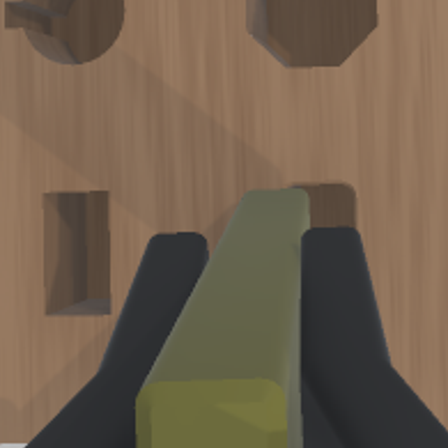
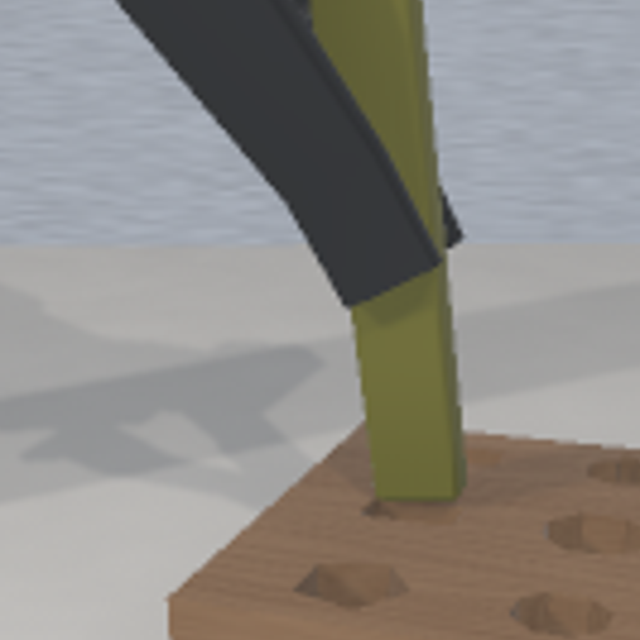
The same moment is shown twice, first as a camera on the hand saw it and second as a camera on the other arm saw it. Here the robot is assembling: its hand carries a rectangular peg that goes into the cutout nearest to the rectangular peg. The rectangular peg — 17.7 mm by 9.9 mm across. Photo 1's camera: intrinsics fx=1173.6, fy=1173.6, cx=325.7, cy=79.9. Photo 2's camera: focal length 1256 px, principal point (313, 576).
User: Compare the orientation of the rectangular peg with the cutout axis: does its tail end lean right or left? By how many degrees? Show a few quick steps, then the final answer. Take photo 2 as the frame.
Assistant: Tip at (422, 493)
50 mm back along its center line: (394, 253)
If it were straight, that would be at (429, 247)
The difference has a component of 33.9 px left
At about 5.34 px/mm, that's 33.9 / 5.34 = 6.3 mm
Its tail end leans asin(6.3 / 50) = 7° that way, so its tip points right
=> Left, 7°
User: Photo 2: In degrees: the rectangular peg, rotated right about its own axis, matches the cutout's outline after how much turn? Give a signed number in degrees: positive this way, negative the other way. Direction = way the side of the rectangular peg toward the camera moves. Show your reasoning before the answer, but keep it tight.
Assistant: Across its tip, its midline runs from (386, 493) to (458, 494)
Matched to the cutout, that would run from (386, 493) to (458, 494)
So it's rolled about 0°
=> 0
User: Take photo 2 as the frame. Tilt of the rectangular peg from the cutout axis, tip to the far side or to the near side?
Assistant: Far side
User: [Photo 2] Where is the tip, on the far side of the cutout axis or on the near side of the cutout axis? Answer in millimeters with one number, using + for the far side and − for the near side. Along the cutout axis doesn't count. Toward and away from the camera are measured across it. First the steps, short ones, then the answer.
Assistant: Tip at (422, 493), cutout at (412, 510)
Gap along the axis ≈ 1.6 mm
Pushed straight in, it lands at (422, 501)
Its miss has a component of 9.9 px to the far side
Scale that way ≈ 1.78 px/mm
Offset = 9.9 / 1.78 = 5.6 mm
=> 5.6
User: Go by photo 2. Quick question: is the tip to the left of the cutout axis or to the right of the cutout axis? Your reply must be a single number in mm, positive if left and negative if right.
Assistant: -1.9
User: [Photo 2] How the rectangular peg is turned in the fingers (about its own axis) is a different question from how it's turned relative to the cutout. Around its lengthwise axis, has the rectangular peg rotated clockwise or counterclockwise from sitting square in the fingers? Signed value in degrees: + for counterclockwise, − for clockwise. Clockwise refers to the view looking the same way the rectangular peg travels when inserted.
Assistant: 0
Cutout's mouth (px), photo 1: (318, 247)
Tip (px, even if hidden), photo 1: (277, 247)
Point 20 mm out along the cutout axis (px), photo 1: (301, 259)
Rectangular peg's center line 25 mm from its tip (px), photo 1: (269, 283)
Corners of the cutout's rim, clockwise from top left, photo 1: (280, 185), (352, 183), (357, 310), (283, 312)
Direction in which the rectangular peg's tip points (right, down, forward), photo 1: [0.00, -0.04, 1.00]
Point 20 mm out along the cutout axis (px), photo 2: (414, 416)
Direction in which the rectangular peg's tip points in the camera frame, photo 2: [0.14, 0.88, 0.46]
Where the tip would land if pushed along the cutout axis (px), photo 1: (279, 246)
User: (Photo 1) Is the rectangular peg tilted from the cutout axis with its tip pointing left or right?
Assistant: Left
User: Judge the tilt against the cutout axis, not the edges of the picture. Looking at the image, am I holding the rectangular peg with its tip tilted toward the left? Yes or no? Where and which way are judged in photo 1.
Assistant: Yes
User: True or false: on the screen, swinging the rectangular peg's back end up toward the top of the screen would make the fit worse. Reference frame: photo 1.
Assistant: False
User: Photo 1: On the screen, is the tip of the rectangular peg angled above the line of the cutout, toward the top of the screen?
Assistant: Yes
